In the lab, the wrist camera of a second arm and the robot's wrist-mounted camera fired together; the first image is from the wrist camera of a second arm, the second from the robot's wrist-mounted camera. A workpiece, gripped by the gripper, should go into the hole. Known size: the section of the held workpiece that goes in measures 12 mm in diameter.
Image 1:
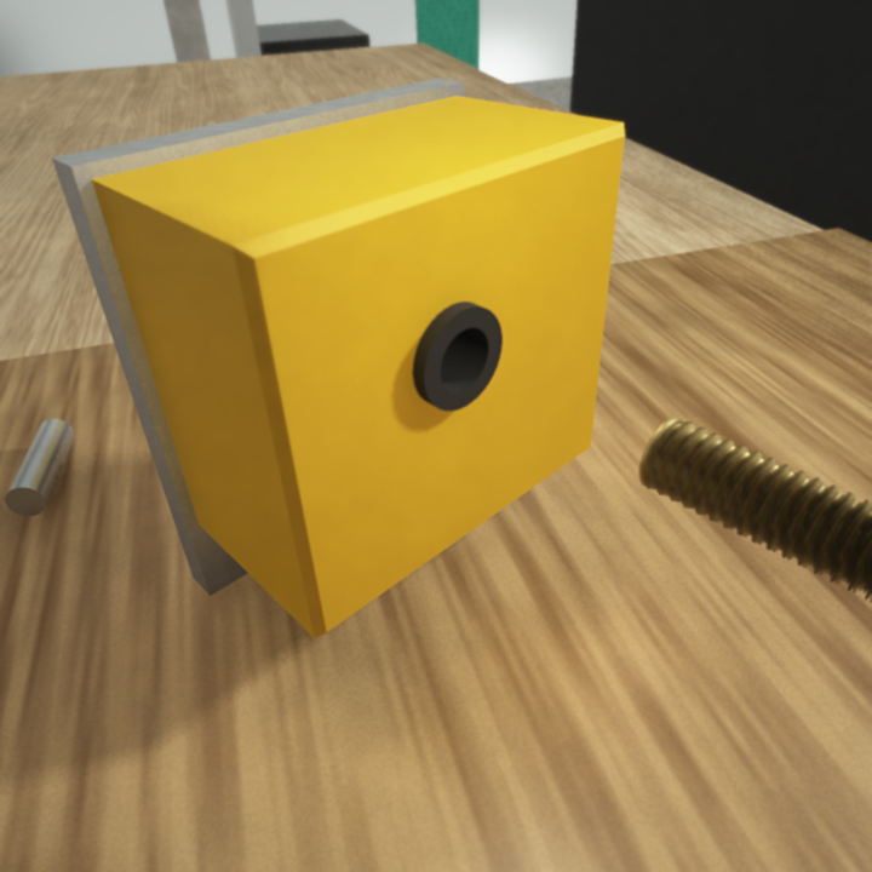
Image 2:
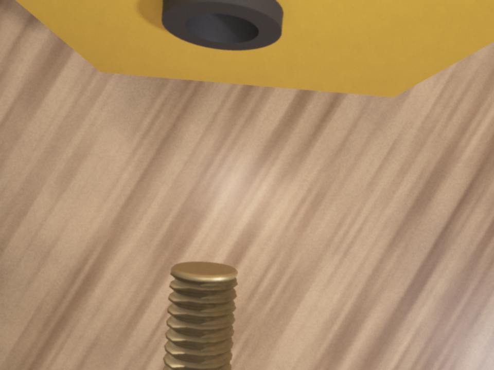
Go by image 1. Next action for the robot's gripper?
It's lined up and straight, so guide it straight in.
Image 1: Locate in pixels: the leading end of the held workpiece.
[659, 450]
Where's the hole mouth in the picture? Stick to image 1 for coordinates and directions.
[465, 360]
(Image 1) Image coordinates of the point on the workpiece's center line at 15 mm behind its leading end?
[753, 495]
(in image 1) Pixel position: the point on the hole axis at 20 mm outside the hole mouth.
[548, 400]
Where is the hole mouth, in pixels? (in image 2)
[222, 29]
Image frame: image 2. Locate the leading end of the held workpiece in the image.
[204, 267]
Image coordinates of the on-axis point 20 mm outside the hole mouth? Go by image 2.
[213, 144]
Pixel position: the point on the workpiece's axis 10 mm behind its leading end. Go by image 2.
[200, 325]
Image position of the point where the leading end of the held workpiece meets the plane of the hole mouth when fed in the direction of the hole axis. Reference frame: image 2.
[223, 29]
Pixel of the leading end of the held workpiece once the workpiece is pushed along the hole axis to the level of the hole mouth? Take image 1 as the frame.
[465, 359]
